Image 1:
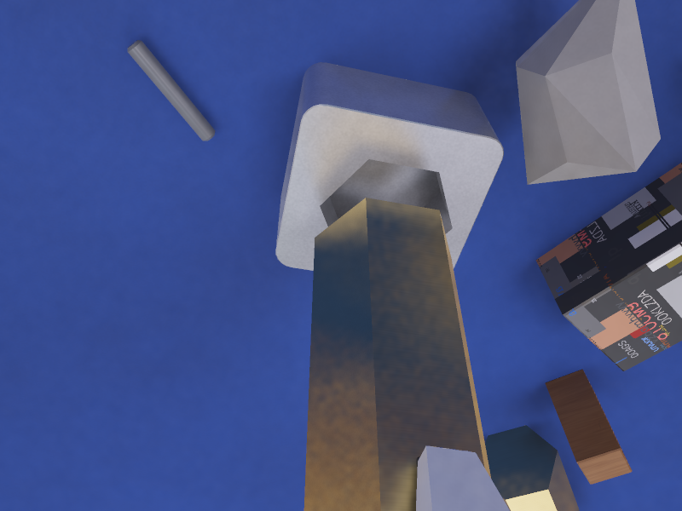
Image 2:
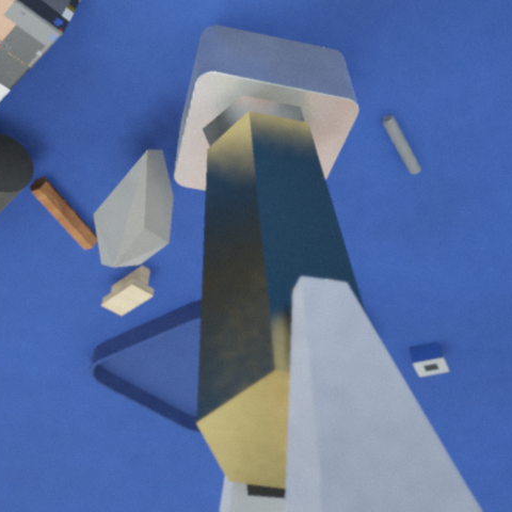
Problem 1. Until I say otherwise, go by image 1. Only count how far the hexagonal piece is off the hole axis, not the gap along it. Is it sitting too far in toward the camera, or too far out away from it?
Too far out away from it
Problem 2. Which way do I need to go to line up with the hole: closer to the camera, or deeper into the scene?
Closer to the camera.
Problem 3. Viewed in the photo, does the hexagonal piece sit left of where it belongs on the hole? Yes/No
Yes
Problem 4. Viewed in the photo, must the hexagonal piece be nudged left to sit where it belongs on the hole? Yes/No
No
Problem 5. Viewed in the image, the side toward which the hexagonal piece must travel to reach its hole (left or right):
Right
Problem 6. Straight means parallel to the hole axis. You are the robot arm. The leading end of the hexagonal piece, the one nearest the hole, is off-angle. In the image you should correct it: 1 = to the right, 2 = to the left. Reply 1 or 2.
2
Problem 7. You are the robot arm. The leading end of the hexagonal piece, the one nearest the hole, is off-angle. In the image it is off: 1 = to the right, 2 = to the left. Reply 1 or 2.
1
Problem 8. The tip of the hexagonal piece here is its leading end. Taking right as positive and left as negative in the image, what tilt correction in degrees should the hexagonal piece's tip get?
-3°
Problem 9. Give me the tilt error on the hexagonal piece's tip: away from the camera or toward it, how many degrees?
Toward the camera, 9°
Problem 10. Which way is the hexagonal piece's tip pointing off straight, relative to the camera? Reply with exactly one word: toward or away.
toward
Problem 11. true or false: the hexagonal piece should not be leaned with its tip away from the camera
false
